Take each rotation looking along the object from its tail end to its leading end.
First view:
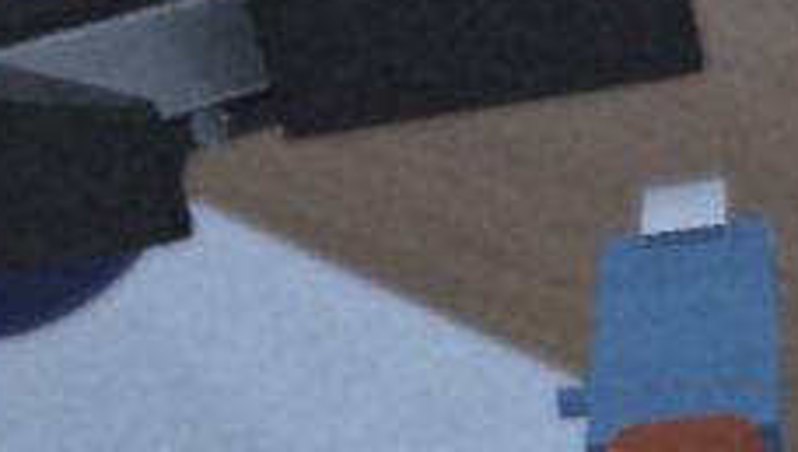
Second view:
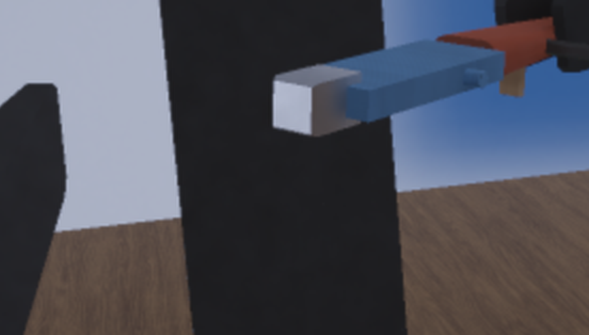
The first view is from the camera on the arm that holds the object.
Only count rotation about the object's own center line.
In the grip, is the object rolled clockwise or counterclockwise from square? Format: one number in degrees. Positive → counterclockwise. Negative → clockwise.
7
